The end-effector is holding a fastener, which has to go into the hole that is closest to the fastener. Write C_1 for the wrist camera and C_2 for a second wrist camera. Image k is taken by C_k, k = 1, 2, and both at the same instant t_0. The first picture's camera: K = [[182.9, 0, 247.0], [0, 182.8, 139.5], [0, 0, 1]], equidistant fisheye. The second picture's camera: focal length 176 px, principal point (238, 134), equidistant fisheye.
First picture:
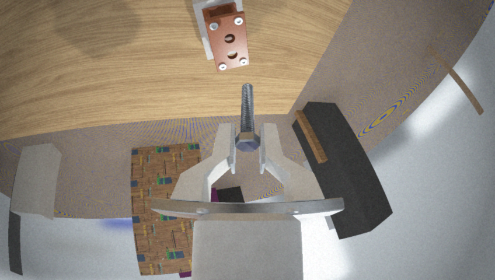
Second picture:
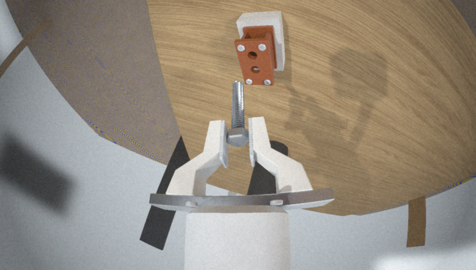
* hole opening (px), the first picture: (232, 54)
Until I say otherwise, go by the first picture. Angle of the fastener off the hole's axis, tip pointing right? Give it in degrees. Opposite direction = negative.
15
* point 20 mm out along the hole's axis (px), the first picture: (238, 68)
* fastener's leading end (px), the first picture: (247, 87)
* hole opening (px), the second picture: (252, 55)
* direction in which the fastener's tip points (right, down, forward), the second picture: [0.00, -0.85, 0.53]
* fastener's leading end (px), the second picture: (238, 84)
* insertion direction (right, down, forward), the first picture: [-0.27, -0.82, 0.50]
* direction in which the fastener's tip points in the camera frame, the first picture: [0.00, -0.85, 0.53]
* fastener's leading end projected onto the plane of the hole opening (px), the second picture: (250, 53)
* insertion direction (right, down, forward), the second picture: [0.26, -0.83, 0.48]
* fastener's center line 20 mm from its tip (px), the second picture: (238, 105)
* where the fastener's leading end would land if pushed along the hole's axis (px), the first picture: (234, 56)
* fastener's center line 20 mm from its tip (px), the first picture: (247, 108)
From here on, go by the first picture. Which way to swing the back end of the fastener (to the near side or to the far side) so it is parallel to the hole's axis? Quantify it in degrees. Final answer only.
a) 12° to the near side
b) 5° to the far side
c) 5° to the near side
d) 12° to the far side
b
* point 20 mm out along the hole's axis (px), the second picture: (247, 68)
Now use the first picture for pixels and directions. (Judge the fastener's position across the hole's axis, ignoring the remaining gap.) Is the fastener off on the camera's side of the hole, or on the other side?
the other side
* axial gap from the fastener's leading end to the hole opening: 4.1 cm
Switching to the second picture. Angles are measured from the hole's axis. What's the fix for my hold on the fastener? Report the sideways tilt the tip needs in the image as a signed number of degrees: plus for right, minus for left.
14°
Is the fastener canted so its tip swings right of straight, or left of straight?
Left
